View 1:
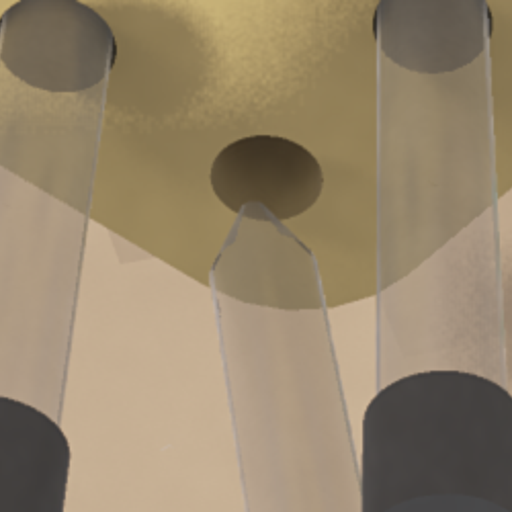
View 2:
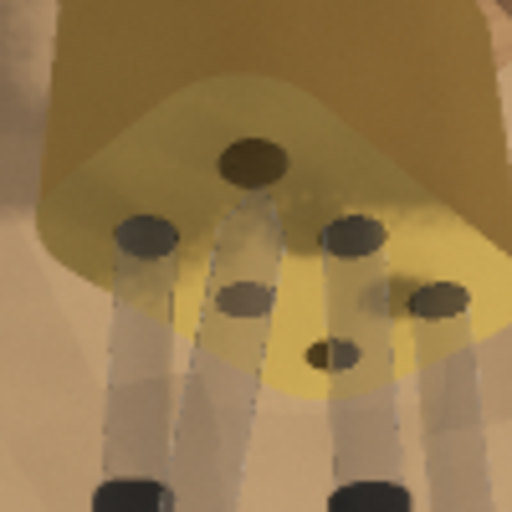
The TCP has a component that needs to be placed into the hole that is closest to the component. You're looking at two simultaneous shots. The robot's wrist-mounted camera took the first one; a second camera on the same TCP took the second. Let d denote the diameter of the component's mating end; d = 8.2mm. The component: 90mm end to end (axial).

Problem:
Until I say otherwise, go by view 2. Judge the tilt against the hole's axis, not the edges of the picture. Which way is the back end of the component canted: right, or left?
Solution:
It's canted left.
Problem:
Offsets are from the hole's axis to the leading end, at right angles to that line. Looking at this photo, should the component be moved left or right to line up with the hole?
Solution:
It should be moved left.
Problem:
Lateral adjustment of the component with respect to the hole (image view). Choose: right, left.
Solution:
Left
